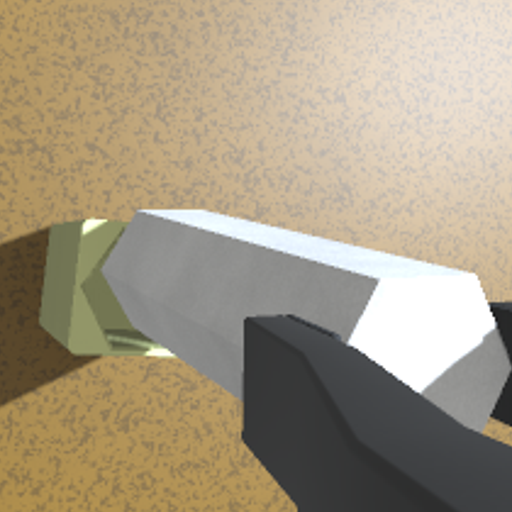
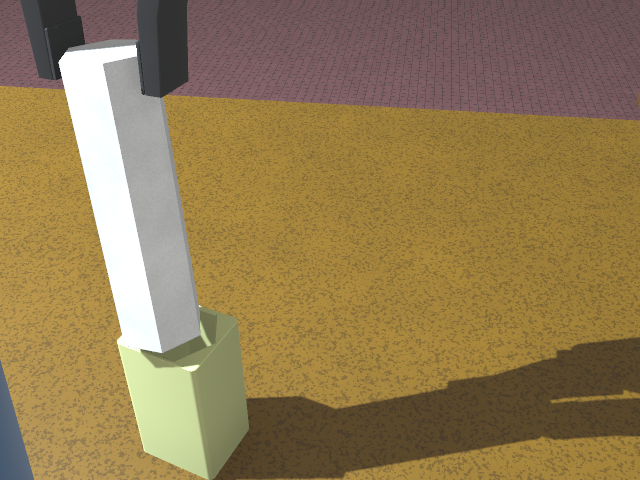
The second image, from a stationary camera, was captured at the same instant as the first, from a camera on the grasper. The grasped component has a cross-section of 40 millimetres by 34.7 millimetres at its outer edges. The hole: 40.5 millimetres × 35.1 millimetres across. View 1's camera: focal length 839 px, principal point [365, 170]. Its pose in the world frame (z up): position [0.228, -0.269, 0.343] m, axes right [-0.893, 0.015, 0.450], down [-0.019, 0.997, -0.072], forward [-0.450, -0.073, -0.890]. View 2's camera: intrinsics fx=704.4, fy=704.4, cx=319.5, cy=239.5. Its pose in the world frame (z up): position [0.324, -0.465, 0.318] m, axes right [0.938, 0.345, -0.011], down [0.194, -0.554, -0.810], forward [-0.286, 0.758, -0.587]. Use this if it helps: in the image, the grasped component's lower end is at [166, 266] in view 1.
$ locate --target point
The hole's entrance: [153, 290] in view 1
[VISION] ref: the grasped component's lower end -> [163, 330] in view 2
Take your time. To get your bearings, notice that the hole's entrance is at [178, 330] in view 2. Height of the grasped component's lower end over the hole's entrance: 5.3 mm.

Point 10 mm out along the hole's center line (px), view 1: [160, 291]
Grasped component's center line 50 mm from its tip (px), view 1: [232, 295]
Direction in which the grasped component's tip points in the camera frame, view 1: [-0.53, -0.05, 0.84]
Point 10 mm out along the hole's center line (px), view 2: [175, 314]
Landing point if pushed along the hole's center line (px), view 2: [165, 338]
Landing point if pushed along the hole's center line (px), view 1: [162, 266]
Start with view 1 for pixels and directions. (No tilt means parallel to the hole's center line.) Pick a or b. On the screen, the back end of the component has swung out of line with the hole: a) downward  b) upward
a
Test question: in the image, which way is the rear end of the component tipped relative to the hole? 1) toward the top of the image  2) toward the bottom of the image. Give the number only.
2
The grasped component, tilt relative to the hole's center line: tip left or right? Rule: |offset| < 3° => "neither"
Left
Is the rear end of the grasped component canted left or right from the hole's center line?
Right
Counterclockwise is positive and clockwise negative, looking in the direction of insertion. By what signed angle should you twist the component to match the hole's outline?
-6°
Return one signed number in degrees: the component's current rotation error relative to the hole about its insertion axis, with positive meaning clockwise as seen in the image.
-6
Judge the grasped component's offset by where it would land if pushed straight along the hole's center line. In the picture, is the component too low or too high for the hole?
It's too high in the picture.
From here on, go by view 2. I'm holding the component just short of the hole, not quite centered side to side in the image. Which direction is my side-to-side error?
Leftward.
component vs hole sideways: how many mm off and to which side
7 mm, left
